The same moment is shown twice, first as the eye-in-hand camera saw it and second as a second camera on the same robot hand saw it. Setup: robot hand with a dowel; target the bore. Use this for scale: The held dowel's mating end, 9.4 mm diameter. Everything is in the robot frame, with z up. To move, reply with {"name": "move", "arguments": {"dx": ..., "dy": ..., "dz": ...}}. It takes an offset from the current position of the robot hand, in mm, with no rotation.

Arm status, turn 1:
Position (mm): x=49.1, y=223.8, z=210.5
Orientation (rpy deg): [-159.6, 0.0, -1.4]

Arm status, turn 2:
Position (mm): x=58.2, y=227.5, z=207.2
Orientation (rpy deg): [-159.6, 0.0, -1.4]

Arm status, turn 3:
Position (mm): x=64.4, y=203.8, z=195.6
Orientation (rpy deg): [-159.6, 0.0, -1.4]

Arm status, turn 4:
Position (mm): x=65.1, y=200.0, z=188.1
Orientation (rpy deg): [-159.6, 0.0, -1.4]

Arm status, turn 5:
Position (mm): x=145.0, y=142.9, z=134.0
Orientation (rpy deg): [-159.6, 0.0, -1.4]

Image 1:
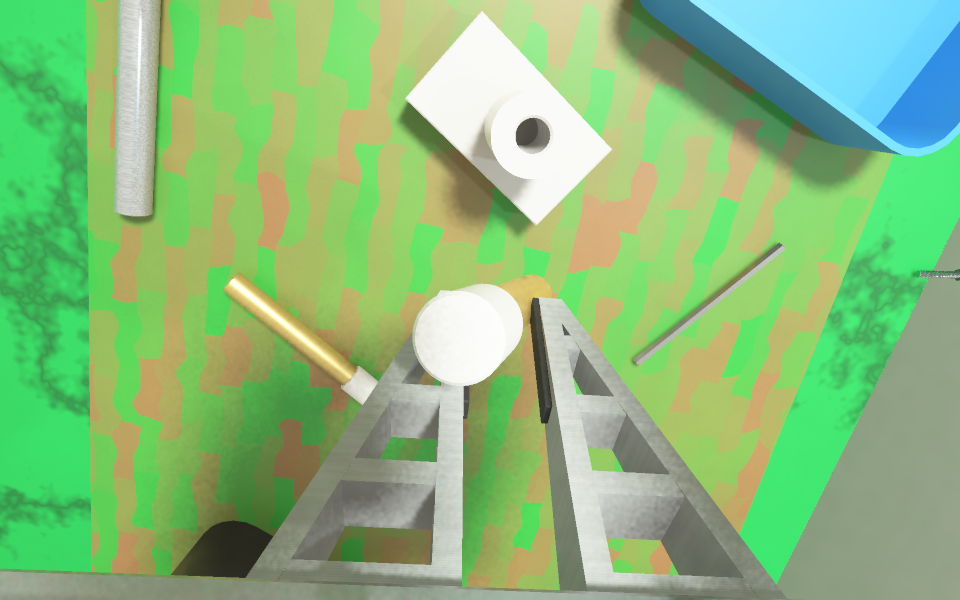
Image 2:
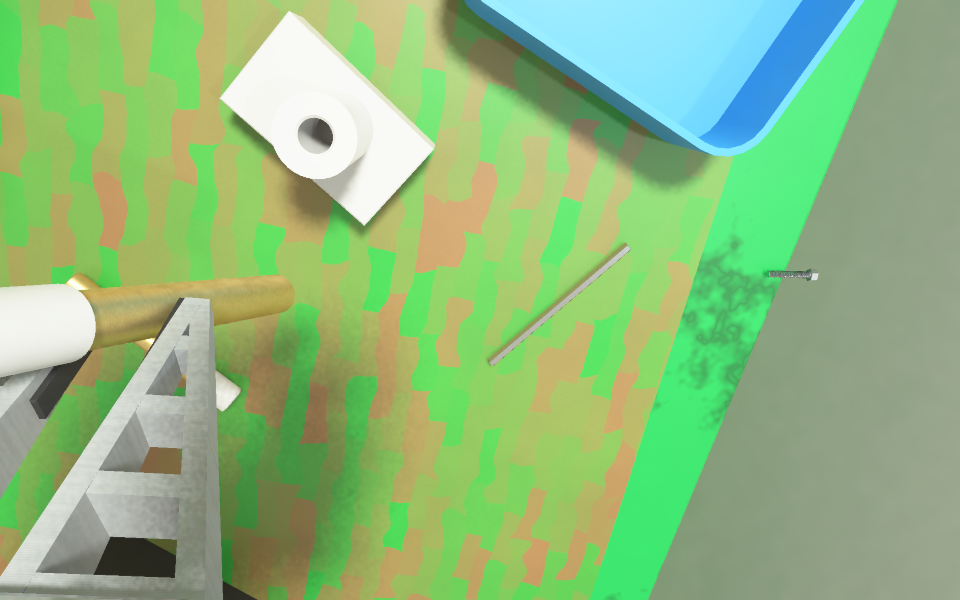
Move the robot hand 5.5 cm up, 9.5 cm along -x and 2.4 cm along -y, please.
{"name": "move", "arguments": {"dx": -95.0, "dy": -24.0, "dz": 55.0}}
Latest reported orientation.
[-159.6, 0.0, -1.4]
